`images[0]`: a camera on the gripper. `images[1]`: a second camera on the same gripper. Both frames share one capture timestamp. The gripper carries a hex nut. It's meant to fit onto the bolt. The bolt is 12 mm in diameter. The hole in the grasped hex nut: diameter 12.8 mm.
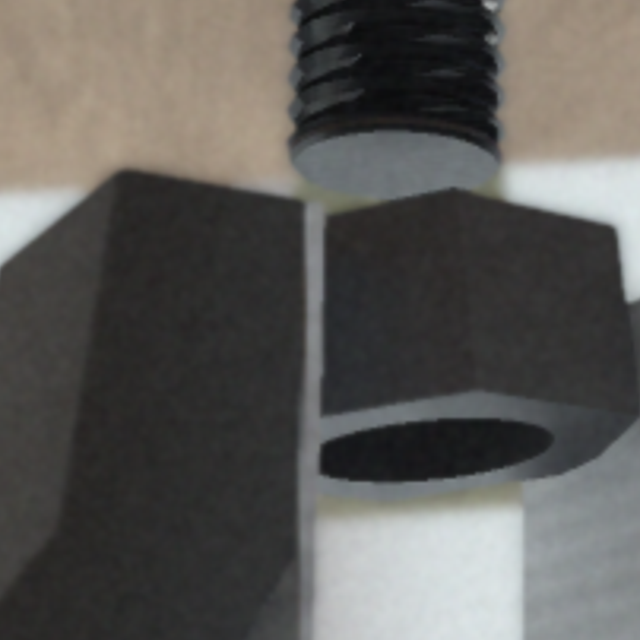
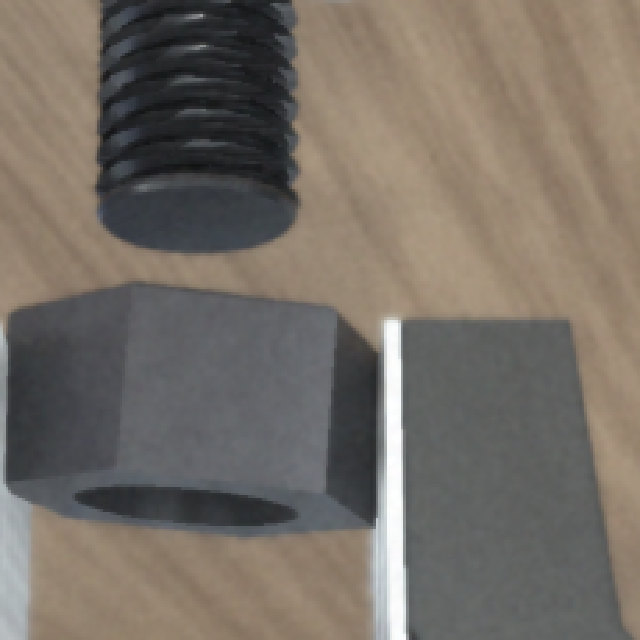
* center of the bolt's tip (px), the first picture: [395, 167]
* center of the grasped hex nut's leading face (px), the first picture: [410, 261]
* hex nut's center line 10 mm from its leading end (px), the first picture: [428, 447]
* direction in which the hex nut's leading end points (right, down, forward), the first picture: [-0.08, -0.95, 0.30]
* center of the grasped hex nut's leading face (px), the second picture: [200, 331]
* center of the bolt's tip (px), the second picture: [196, 222]
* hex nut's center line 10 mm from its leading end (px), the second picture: [186, 503]
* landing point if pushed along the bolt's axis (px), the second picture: [201, 235]
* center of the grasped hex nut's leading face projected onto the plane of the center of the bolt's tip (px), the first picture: [411, 154]

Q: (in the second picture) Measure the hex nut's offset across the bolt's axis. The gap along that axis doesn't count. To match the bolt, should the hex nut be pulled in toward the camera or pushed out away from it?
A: Pulled in

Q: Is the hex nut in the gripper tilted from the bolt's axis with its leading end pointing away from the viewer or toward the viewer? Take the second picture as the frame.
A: toward

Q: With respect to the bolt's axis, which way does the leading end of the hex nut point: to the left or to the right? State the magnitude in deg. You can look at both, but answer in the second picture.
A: 4° right

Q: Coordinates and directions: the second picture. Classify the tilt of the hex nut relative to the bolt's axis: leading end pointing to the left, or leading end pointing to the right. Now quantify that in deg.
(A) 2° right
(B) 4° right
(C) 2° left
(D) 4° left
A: B

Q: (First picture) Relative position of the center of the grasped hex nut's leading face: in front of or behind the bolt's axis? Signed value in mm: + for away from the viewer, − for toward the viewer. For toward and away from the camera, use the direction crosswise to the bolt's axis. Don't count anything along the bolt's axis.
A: -2.1

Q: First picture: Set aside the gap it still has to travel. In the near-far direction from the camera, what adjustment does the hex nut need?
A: Move it farther from the camera.
